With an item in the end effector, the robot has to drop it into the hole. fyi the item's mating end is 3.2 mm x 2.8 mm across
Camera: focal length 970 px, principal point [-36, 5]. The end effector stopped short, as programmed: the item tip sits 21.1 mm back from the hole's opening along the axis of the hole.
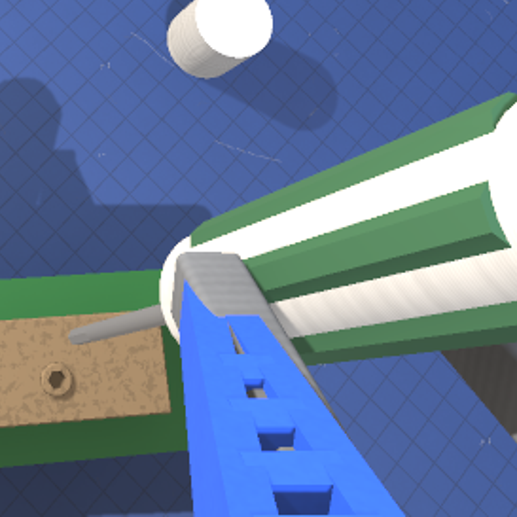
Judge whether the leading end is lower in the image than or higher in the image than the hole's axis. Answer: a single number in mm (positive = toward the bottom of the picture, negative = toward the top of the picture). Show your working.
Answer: Leading end at [75, 337], hole at [57, 379]
Gap along the axis ≈ 21.1 mm
Pushed straight in, it lands at [51, 335]
Its miss has a component of 44.2 px toward the top of the picture
Scale that way ≈ 5.01 px/mm
Offset = 44.2 / 5.01 = 8.8 mm
So: -8.8
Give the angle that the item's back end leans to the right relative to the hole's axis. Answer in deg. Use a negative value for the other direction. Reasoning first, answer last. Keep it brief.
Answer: Leading end at [75, 337]
50 mm back along its center line: [190, 307]
If it were straight, that would be at [157, 343]
The difference has a component of 36.4 px to the right
At about 6.61 px/mm, that's 36.4 / 6.61 = 5.5 mm
Its back end leans asin(5.5 / 50) = 6° that way, so its leading end points to the left
So: +6
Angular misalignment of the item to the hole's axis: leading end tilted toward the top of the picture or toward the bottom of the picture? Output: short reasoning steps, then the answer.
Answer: Leading end at [75, 337]
50 mm back along its center line: [190, 307]
If it were straight, that would be at [157, 343]
The difference has a component of 36.0 px toward the top of the picture
At about 7.22 px/mm, that's 36.0 / 7.22 = 5.0 mm
Its back end leans asin(5.0 / 50) = 6° that way, so its leading end points toward the bottom of the picture
So: down
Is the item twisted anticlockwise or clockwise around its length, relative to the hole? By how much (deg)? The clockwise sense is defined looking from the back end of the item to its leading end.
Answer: Hard to tell from this view: probably between 14° clockwise and 16° anticlockwise. I'd look again from closer, or from another side.
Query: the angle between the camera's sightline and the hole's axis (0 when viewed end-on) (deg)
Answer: 13
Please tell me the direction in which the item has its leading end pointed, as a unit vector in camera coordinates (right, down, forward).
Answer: [-0.24, 0.39, 0.89]
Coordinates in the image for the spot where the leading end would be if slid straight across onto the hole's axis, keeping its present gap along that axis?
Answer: [81, 386]
